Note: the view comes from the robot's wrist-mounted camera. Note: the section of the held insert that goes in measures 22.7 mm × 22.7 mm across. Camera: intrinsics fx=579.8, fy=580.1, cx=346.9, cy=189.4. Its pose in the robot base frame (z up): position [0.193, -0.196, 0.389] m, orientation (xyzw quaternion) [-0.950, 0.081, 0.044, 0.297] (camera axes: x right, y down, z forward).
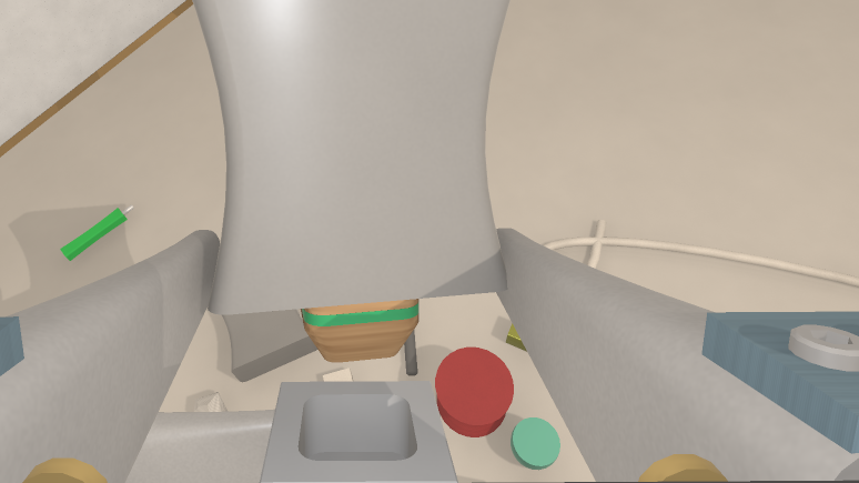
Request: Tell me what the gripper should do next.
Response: Turn the held insert 9 deg clockwise, as seen from its tail end. Move the held insert 5 mm nearer to the camera. Then guide it straight in.
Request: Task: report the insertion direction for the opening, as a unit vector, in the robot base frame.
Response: [-0.18, -0.69, -0.70]
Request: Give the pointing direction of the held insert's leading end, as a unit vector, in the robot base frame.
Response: [-0.16, -0.69, -0.71]
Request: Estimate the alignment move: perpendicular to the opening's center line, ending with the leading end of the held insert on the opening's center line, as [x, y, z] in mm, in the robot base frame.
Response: [-0.1, -3.4, 3.3]
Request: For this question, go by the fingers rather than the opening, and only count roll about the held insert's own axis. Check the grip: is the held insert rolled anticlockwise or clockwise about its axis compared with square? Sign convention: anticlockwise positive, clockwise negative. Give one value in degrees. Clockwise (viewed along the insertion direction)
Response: +9
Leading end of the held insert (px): (356, 343)
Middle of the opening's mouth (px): (357, 424)
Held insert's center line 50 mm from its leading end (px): (350, 104)
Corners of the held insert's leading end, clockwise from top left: (317, 331), (384, 325), (400, 356), (325, 364)
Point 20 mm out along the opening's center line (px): (356, 334)
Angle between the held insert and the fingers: 91 deg
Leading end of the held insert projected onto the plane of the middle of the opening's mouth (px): (357, 411)
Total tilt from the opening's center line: 1 deg
